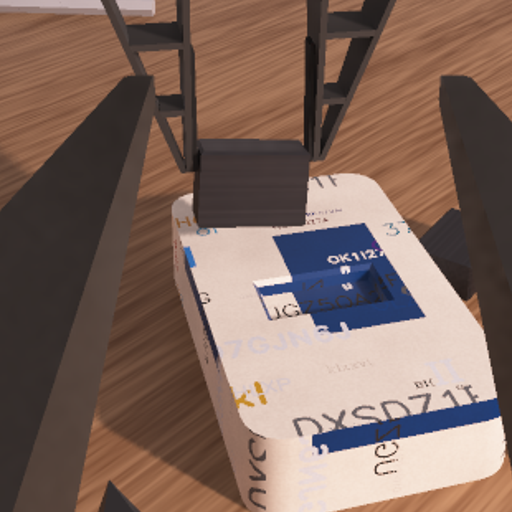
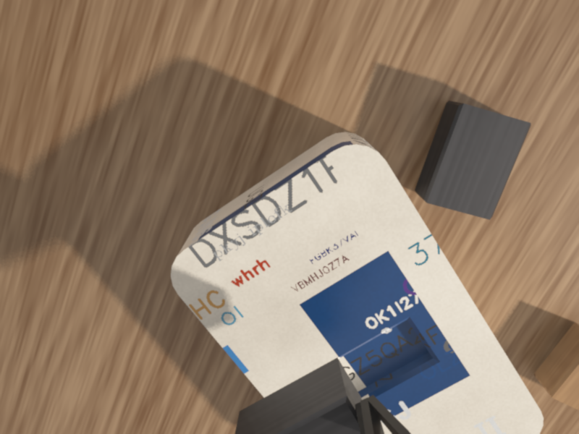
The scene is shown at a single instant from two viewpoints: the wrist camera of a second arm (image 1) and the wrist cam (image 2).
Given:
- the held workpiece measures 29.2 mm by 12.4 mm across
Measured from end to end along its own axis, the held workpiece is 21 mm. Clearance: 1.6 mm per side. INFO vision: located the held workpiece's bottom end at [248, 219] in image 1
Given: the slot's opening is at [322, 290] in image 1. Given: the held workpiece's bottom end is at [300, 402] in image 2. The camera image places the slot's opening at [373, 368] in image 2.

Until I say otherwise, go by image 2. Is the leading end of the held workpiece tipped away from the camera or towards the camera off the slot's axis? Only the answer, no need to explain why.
away
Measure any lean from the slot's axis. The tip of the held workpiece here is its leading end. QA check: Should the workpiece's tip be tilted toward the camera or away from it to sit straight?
The tip should be tilted 10.9° toward the camera.
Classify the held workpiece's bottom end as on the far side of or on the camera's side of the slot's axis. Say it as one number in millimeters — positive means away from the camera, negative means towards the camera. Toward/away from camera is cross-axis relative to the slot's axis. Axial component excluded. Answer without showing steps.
-5
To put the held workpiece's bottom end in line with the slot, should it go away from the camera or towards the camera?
away
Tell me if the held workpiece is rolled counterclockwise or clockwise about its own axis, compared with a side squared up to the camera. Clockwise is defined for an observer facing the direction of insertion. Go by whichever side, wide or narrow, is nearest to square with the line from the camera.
counterclockwise
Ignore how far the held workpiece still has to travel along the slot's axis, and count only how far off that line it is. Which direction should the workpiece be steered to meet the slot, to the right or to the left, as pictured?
It should be steered to the right.
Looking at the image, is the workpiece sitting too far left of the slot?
Yes
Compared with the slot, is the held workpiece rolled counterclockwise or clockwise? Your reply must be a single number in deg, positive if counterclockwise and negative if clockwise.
-4.2
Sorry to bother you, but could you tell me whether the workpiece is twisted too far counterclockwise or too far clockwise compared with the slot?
Clockwise
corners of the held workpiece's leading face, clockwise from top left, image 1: [195, 213], [293, 212], [301, 226], [200, 228]
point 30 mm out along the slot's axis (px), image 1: [325, 194]
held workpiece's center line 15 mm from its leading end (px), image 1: [251, 167]
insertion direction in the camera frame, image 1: [-0.01, 0.92, 0.40]
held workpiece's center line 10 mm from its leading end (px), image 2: [300, 423]
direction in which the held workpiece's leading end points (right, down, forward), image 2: [0.00, -0.12, 0.99]
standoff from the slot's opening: 17 mm
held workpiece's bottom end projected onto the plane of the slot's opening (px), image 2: [298, 363]
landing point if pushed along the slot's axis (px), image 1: [248, 271]
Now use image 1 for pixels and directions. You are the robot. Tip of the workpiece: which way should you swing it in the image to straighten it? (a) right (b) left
a
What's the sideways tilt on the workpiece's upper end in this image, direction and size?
Right, 3.3°
